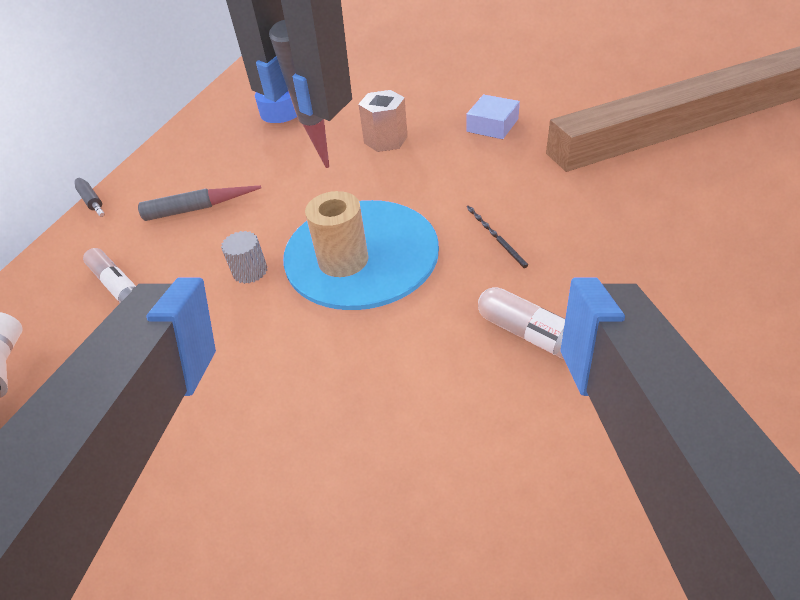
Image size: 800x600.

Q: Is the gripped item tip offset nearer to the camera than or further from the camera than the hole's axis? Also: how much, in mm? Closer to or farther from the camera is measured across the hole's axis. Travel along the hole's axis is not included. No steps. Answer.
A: further, 5.1 mm
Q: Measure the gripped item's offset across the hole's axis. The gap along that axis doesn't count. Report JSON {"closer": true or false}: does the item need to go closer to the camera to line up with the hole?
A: {"closer": true}
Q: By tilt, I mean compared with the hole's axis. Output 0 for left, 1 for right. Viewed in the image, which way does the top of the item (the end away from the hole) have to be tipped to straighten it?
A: 1
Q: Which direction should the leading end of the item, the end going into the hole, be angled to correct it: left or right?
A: left
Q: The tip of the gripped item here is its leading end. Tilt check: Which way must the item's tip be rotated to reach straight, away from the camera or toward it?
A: The tip must be rotated 15° toward the camera.
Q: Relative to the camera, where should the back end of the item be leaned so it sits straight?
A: Away from the camera
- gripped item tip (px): [327, 166]
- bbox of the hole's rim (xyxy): [318, 199, 346, 216]
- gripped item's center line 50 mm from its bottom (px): [300, 79]
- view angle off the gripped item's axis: 43 deg
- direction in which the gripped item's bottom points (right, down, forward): [0.10, 0.46, 0.88]
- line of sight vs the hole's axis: 53 deg
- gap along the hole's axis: 19.7 mm
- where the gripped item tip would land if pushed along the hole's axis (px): [334, 200]
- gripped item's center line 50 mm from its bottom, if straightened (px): [305, 59]
